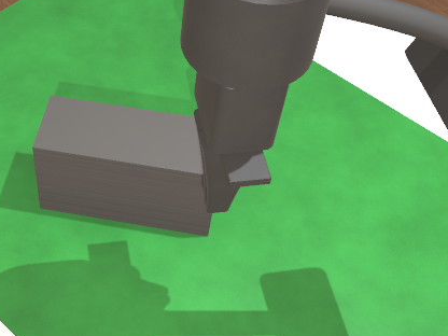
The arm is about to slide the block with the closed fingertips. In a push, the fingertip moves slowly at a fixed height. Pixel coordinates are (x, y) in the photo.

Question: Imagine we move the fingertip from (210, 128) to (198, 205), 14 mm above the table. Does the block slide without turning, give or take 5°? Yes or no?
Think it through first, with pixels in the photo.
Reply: In the photo, it goes mostly down.
The center of mass is at (129, 166). Projected to the push's height, it's at (129, 186).
The push's line passes right of the center of mass.
Pushing down, right of the center of mass, turns it clockwise.
Answer: No
